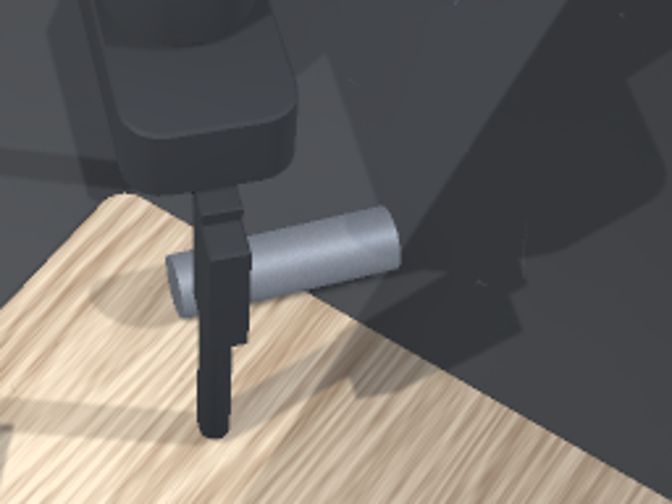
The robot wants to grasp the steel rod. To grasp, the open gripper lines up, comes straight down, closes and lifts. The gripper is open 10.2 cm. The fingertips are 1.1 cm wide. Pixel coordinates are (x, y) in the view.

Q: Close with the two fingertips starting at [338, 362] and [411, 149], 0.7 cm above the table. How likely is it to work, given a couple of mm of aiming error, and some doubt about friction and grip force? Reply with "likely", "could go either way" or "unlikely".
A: could go either way
